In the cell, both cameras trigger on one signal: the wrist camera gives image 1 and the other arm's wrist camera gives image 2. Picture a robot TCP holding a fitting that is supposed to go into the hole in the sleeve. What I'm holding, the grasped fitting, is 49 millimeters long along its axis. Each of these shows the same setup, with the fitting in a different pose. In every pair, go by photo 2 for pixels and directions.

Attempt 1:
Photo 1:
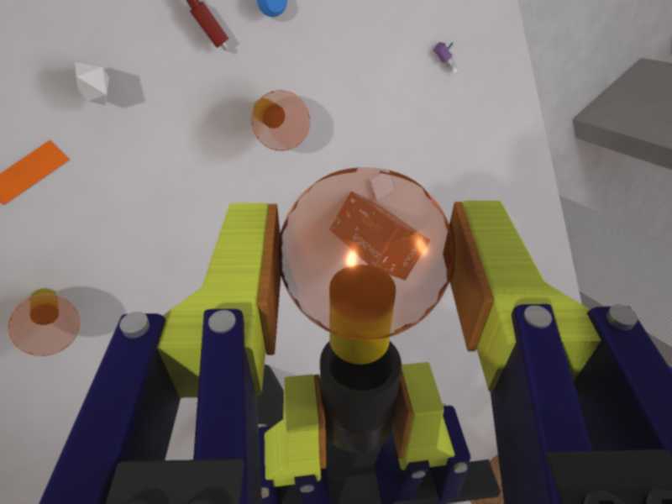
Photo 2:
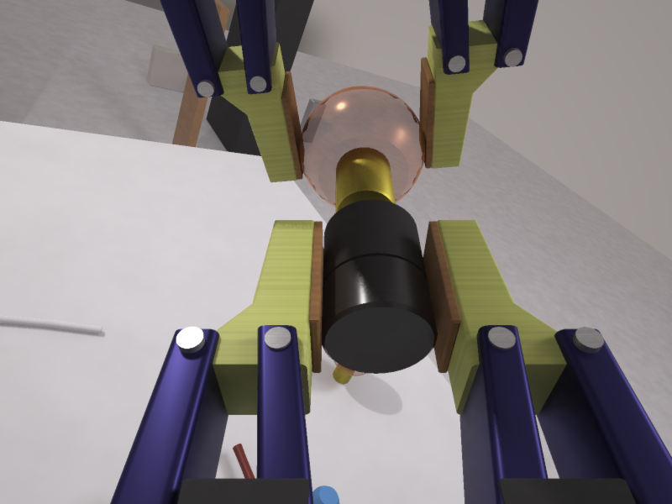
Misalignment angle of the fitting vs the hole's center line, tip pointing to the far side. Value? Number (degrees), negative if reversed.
-0.2

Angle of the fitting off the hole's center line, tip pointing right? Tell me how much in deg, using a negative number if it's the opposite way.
-0.4

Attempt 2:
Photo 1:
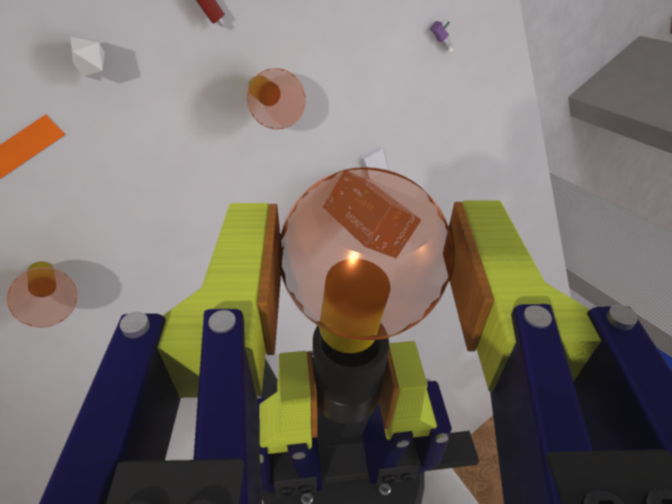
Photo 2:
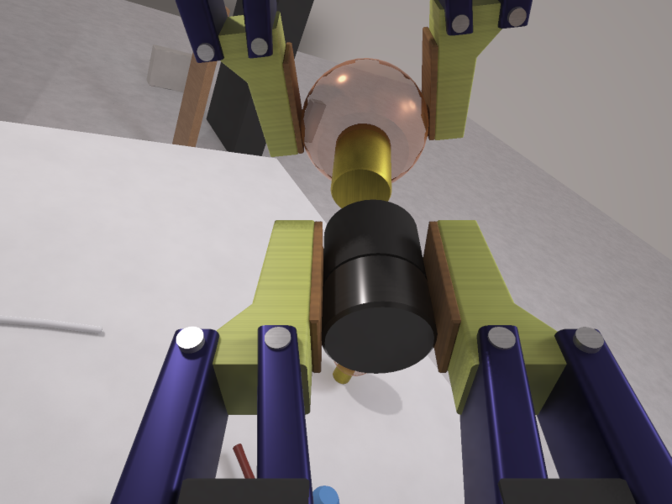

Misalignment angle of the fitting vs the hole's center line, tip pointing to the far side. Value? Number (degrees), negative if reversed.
3.7

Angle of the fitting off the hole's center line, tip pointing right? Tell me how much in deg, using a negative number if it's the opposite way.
-4.2

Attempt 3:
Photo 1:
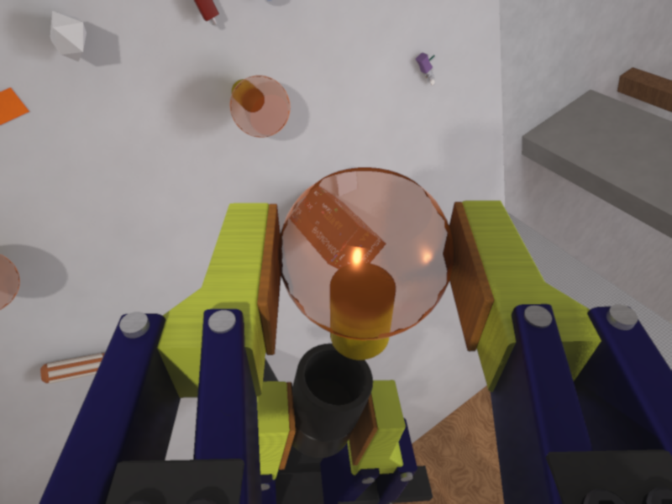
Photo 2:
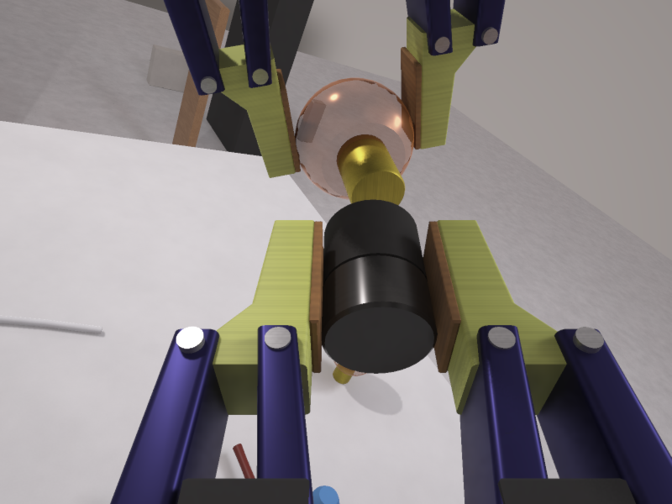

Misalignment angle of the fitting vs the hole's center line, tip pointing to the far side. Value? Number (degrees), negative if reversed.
0.0

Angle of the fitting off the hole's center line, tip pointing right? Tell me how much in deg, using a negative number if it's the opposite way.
10.7

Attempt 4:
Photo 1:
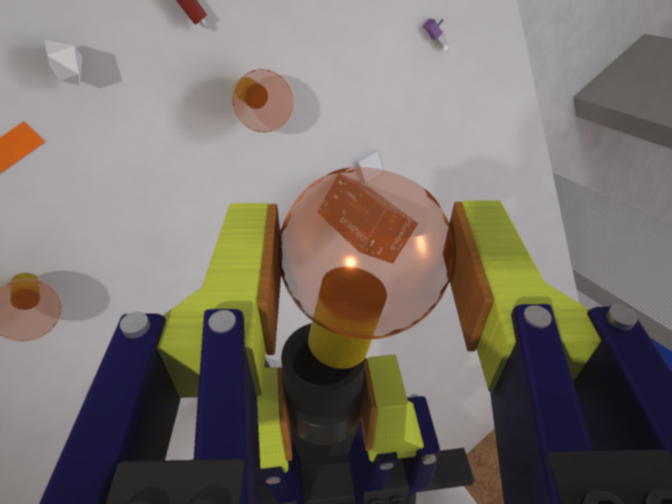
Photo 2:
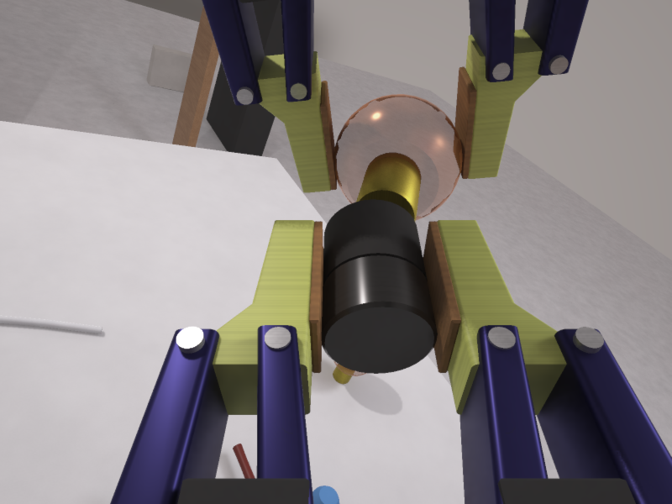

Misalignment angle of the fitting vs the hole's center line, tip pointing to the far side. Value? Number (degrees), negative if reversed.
-6.7

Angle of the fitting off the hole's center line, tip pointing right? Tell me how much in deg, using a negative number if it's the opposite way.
-10.8
